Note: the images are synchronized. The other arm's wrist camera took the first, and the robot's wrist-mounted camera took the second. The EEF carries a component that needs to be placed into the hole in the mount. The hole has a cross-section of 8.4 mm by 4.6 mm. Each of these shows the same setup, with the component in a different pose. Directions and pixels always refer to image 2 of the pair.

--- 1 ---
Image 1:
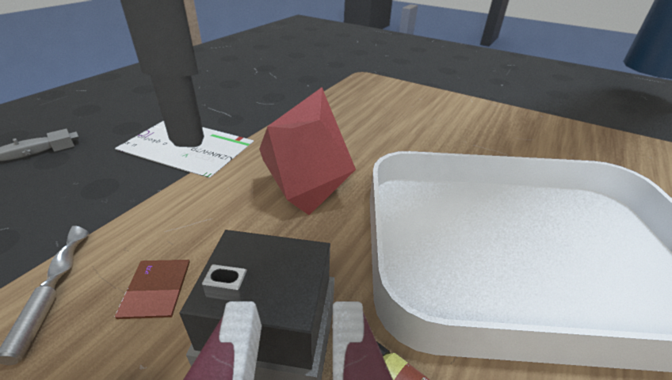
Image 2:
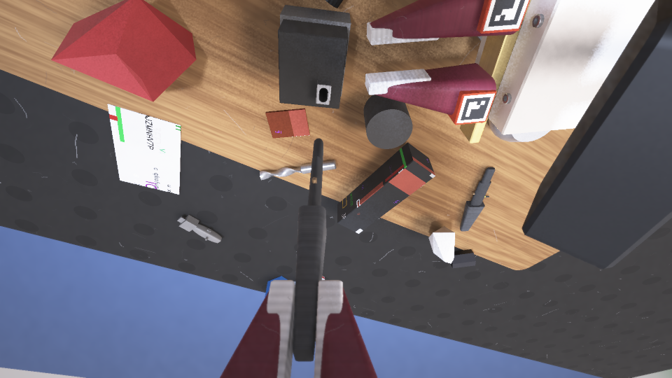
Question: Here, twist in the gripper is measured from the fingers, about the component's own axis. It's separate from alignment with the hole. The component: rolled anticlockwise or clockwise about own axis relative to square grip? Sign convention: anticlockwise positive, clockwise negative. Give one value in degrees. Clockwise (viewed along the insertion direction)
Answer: 0

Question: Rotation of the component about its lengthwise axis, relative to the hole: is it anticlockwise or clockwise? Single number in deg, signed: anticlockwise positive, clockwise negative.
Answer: 6

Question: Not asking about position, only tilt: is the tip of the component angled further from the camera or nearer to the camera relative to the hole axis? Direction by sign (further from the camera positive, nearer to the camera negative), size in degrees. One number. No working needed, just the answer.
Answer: 0

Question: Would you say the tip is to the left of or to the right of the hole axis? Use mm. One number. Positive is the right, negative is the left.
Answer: -0.6

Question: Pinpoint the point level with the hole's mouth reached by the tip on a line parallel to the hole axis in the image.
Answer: (322, 97)

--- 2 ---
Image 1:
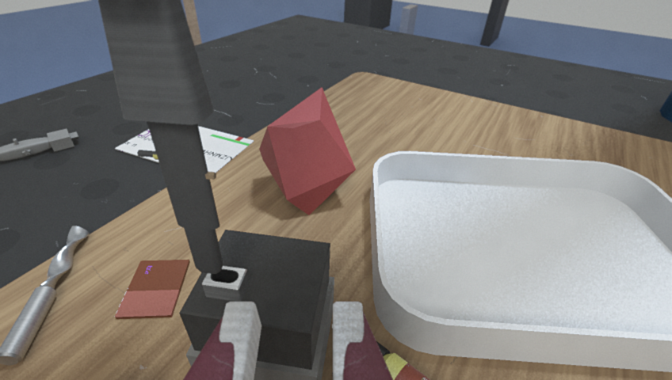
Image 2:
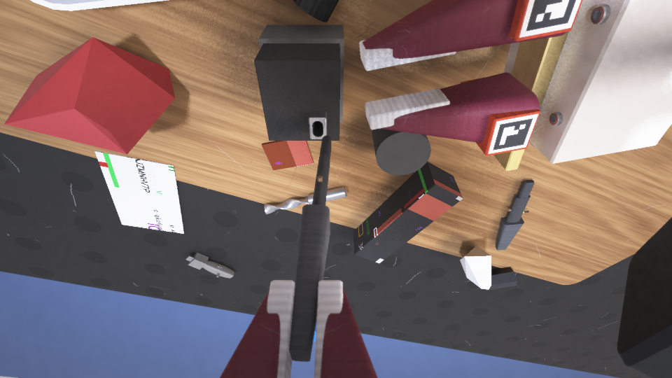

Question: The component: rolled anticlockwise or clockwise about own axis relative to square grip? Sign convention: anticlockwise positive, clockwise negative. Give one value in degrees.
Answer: 0

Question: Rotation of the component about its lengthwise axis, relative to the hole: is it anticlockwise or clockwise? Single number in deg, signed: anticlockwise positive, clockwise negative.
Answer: 0

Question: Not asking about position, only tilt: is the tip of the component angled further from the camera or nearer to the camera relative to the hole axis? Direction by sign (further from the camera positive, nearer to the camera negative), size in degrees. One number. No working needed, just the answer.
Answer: -2

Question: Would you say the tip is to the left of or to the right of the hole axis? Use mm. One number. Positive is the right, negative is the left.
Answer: 4.6

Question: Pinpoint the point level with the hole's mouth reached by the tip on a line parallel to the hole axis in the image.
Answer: (327, 131)

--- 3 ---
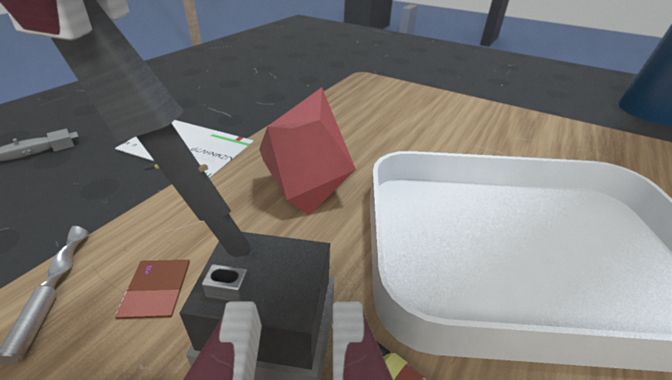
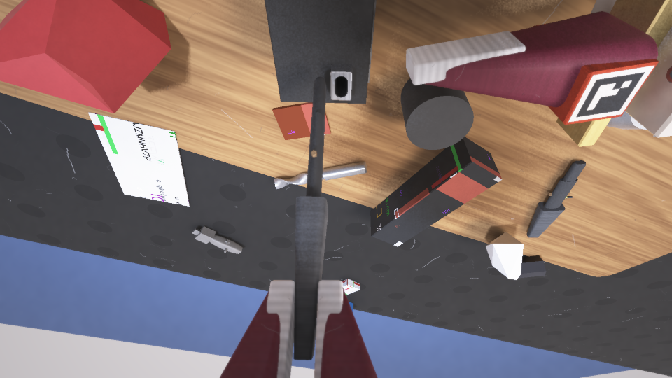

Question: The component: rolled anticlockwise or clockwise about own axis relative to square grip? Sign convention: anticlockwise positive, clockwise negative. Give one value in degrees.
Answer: 1

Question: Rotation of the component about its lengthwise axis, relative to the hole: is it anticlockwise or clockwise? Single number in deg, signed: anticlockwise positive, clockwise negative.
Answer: 0

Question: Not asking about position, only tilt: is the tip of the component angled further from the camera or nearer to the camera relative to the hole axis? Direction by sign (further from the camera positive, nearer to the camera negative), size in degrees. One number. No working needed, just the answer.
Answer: -22

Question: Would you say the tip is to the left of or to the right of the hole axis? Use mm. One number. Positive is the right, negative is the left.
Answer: -7.9

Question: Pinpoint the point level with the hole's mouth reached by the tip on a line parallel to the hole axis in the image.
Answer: (321, 78)

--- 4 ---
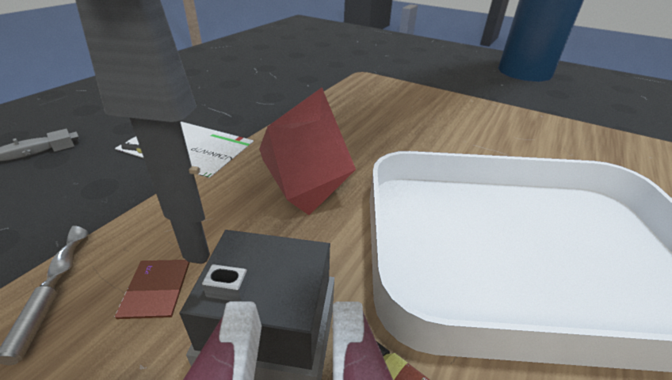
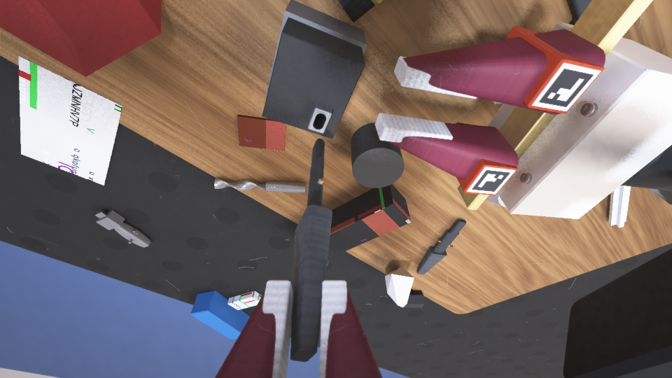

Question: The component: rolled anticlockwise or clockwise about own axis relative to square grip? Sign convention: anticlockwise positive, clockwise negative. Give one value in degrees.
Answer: -22

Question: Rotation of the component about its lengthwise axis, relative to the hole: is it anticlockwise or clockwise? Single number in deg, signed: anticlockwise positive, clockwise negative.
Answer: -1

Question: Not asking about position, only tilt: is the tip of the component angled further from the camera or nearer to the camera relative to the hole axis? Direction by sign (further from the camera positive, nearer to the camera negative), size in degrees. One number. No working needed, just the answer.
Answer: 0

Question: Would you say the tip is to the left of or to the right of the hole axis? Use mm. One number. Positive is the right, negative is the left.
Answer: 0.5

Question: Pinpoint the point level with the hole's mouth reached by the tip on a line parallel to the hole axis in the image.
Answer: (319, 133)

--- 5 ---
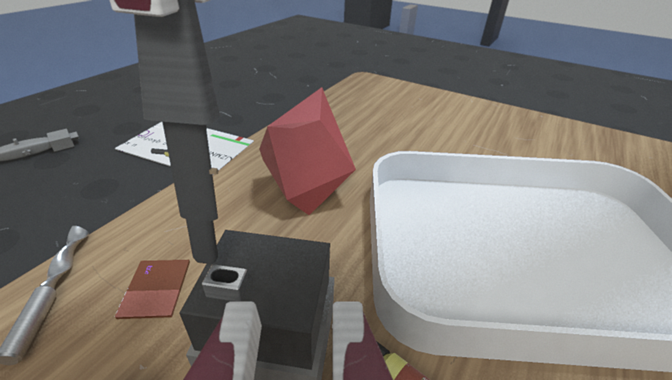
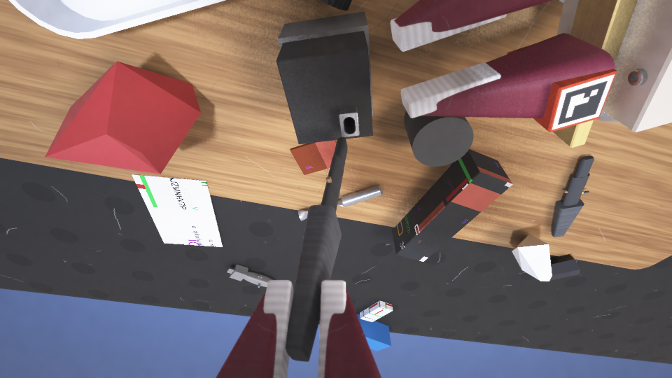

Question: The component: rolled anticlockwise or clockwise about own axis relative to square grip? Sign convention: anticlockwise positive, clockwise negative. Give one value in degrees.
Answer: 10

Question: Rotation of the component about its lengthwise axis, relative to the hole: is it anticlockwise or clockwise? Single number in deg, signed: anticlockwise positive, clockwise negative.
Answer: 2

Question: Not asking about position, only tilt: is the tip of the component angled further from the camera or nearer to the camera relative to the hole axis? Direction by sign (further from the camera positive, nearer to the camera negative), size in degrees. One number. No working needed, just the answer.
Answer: -1

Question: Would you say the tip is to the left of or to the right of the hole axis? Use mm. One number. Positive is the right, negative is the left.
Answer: -3.4

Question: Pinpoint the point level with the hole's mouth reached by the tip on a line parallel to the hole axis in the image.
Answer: (342, 140)
